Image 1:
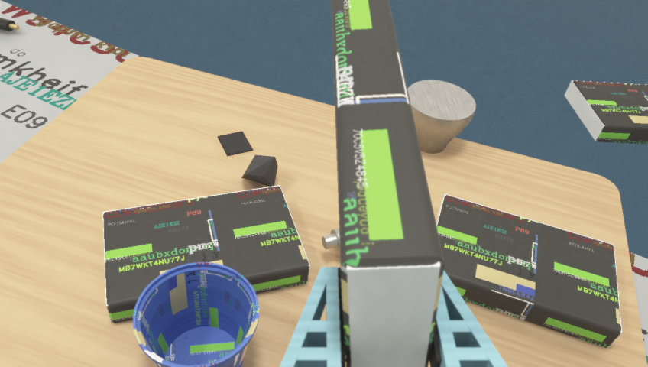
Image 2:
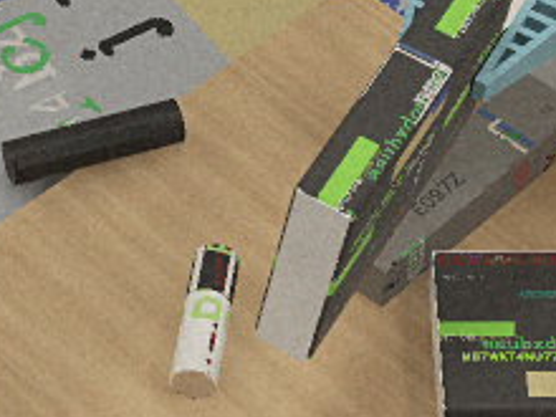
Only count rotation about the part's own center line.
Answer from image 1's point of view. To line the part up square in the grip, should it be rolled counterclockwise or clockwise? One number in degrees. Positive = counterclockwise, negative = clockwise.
-4
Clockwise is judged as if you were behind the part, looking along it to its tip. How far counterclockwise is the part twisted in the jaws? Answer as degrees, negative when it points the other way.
4
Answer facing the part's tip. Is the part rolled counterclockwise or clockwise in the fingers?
Clockwise
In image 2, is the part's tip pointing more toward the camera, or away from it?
Toward
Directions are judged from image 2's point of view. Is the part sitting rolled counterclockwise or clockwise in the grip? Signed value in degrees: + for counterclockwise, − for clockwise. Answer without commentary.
-4
